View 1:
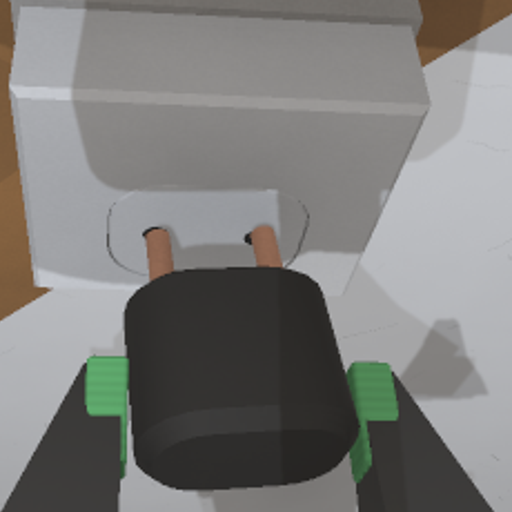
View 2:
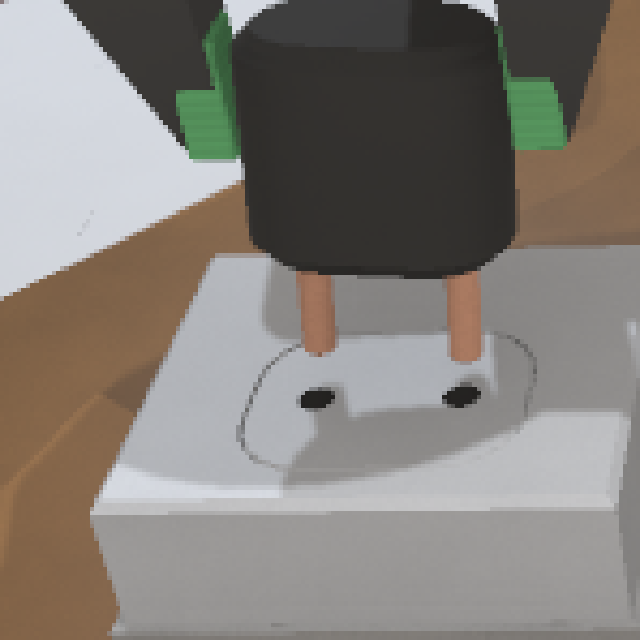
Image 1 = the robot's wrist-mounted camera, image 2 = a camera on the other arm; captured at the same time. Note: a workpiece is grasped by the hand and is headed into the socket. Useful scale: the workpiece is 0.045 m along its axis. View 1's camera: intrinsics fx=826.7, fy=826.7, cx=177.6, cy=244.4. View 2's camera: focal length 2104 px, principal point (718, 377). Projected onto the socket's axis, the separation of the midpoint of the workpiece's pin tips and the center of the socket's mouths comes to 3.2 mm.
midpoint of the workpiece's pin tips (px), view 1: (210, 233)
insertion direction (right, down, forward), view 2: [0.08, 0.80, 0.59]
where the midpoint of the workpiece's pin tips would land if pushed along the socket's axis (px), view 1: (209, 219)

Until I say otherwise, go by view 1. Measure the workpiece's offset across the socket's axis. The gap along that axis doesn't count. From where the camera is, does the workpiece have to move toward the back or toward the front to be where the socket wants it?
back
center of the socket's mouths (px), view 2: (388, 397)
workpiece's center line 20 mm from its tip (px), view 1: (225, 323)
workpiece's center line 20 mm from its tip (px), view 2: (383, 211)
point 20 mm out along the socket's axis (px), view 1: (209, 330)
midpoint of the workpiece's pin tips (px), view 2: (393, 352)
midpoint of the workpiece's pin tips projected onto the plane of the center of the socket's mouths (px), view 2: (397, 372)
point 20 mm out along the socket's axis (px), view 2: (360, 266)
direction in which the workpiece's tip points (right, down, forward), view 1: [-0.10, -0.74, 0.66]

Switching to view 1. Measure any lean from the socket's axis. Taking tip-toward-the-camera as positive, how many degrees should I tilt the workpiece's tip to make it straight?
7 degrees

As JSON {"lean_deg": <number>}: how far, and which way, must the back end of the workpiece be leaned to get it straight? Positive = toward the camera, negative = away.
{"lean_deg": -7}
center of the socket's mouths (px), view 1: (206, 236)

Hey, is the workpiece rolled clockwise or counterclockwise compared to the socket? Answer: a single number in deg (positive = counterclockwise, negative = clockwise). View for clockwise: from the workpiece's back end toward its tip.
0
